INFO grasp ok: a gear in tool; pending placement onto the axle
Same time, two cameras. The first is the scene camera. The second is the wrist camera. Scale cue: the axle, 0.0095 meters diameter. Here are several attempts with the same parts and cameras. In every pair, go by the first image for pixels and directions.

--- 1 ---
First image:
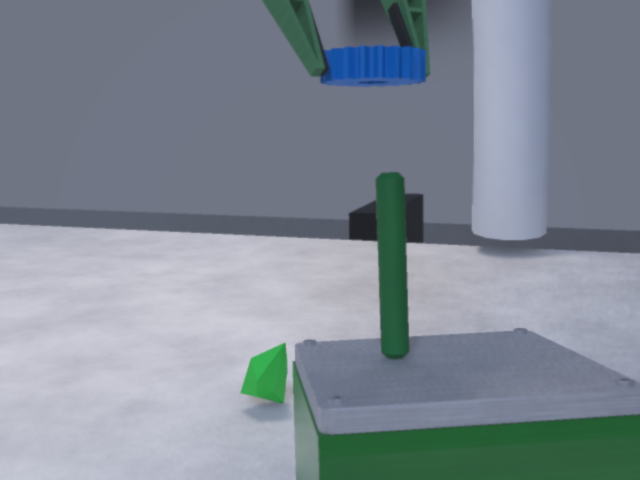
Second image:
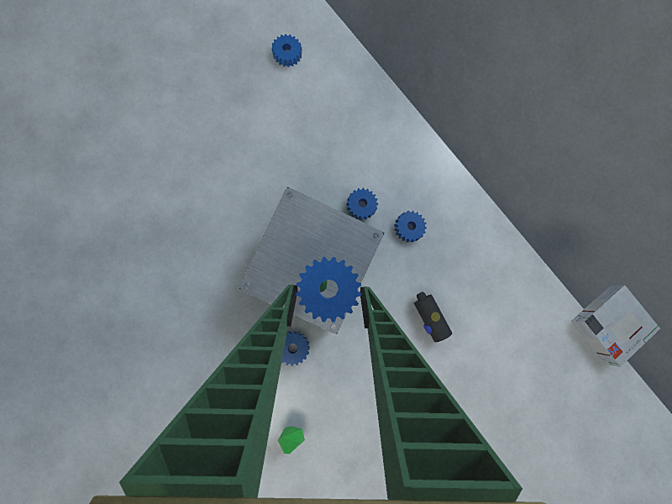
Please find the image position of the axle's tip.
(389, 172)

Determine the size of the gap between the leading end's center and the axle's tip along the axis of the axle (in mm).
28.9 mm

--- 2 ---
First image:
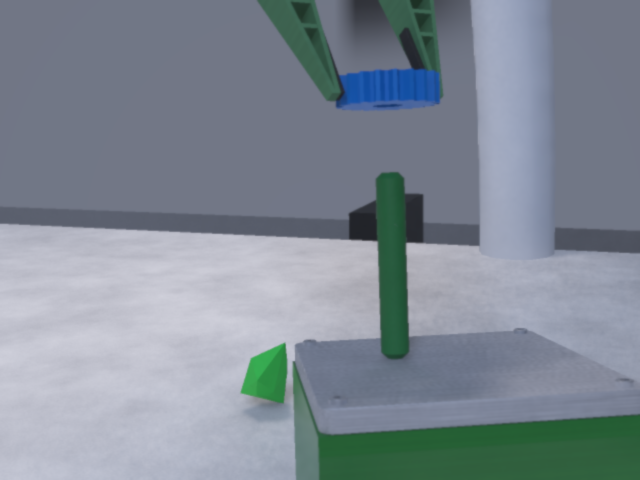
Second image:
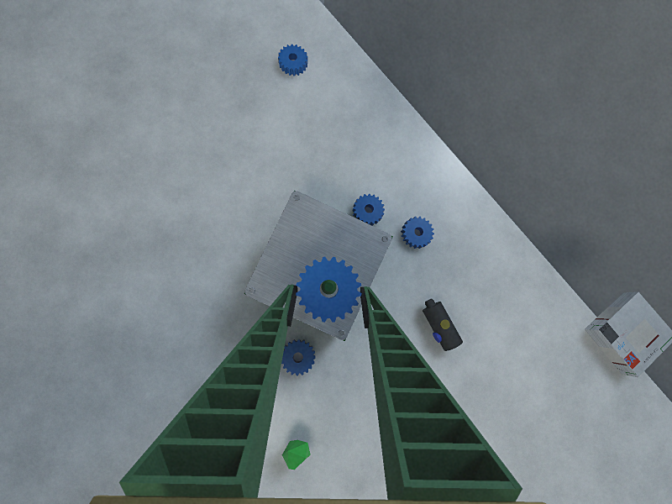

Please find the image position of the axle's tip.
(389, 172)

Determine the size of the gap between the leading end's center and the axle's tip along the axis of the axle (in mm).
21.6 mm

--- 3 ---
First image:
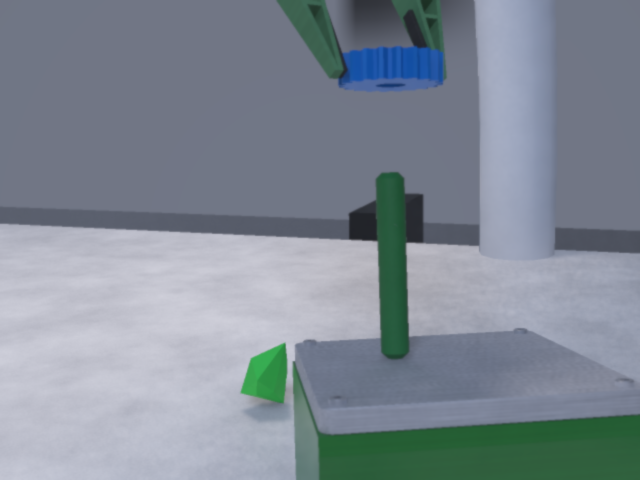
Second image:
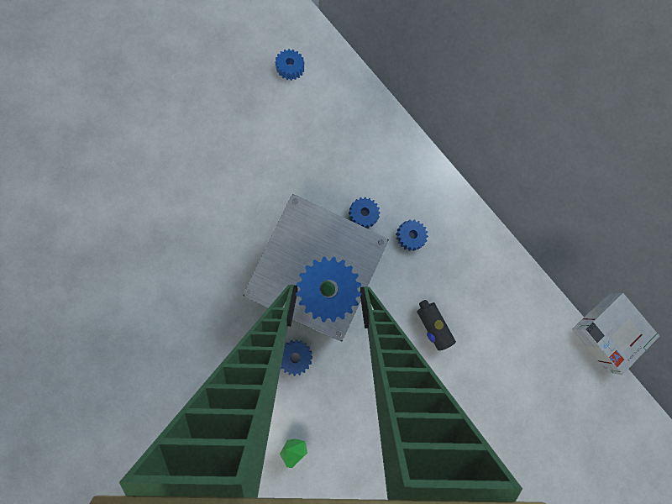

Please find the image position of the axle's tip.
(389, 172)

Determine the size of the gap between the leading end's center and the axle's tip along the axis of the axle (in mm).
28.0 mm

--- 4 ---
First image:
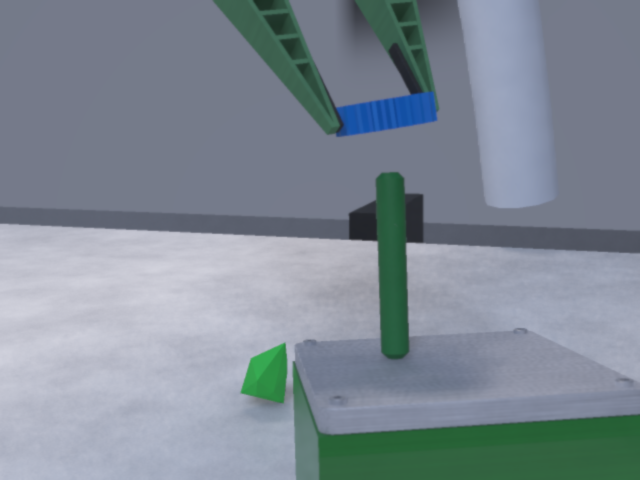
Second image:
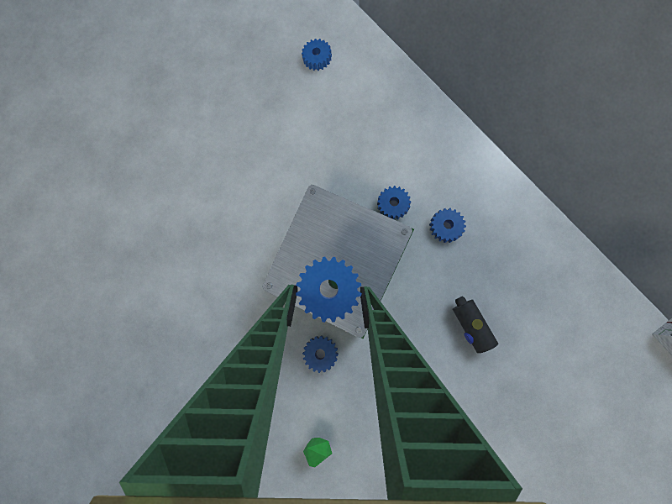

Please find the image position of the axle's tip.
(389, 172)

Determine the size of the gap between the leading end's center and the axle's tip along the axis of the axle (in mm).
14.5 mm
